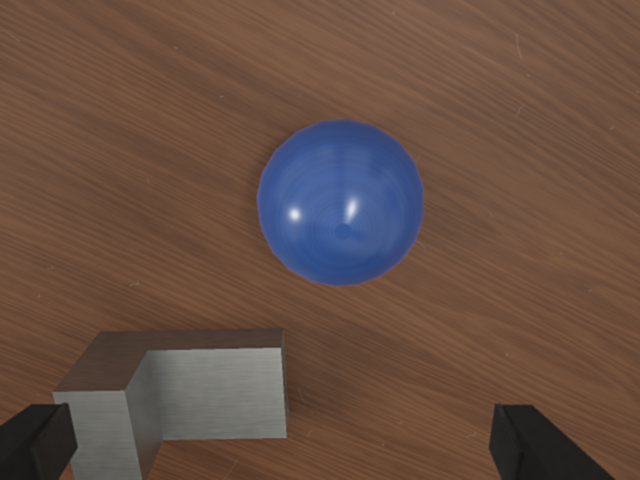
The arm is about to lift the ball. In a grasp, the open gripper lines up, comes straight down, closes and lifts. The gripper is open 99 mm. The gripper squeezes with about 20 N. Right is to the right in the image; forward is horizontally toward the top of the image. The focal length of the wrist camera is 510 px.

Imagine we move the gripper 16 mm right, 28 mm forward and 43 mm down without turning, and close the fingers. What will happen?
It slips out of the fingers as they lift.
